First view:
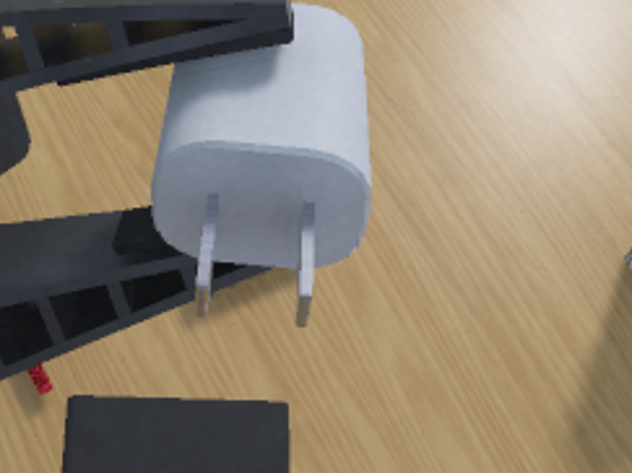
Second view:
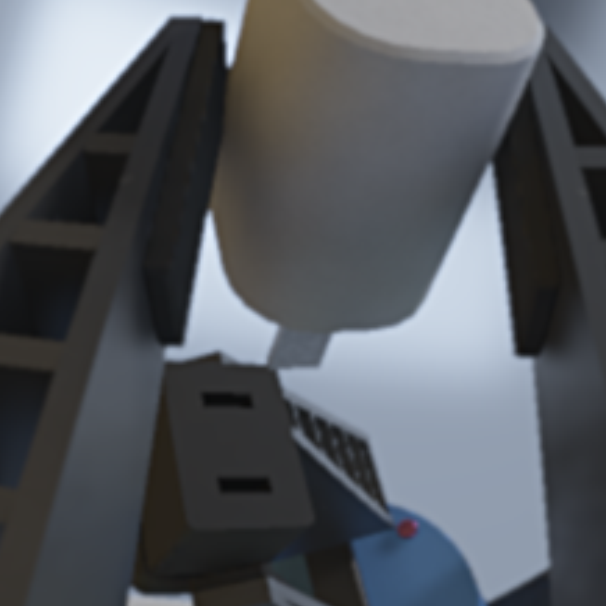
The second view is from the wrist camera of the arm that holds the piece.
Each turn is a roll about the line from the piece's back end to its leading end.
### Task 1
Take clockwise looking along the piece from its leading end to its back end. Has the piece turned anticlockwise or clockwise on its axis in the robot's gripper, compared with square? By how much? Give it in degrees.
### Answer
16 degrees clockwise
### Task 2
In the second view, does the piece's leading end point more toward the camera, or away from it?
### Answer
away
